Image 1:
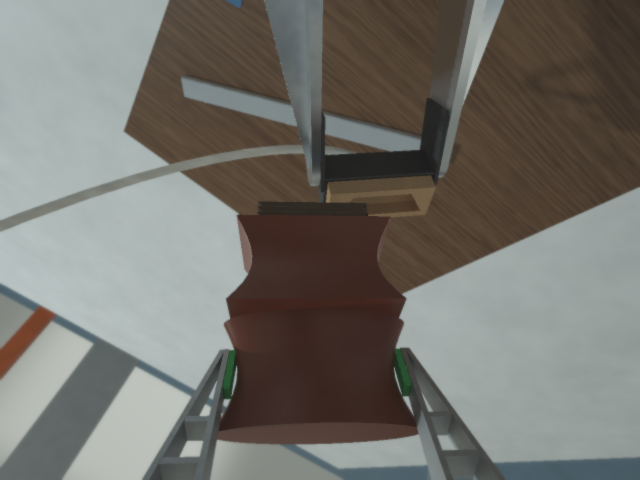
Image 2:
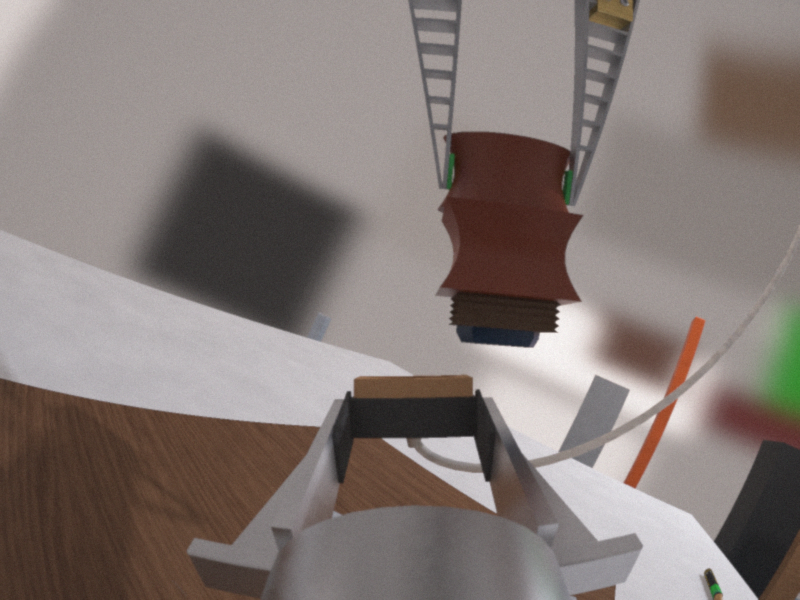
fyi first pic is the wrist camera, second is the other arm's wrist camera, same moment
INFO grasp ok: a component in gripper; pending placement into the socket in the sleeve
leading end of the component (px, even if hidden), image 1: (311, 209)
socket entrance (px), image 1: (380, 205)
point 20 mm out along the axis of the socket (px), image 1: (391, 240)
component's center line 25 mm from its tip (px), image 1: (313, 258)
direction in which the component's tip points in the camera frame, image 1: [-0.03, -0.77, 0.64]
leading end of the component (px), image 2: (500, 345)
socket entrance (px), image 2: (413, 377)
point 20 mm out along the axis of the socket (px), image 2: (412, 329)
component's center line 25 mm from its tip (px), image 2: (505, 281)
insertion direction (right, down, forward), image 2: [0.01, 0.99, -0.12]
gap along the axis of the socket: 12 mm
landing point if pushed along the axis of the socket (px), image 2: (500, 377)
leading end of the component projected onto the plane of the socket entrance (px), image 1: (307, 186)
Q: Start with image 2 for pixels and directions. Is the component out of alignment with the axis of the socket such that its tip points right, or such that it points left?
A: left
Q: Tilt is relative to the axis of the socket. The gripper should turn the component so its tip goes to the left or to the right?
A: So the tip goes to the right.
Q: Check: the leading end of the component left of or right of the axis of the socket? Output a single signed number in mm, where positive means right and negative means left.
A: 35
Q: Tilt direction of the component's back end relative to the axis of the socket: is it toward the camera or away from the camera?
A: toward
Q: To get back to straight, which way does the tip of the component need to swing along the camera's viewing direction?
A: Toward the camera
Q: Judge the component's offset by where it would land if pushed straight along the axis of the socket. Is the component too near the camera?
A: Yes
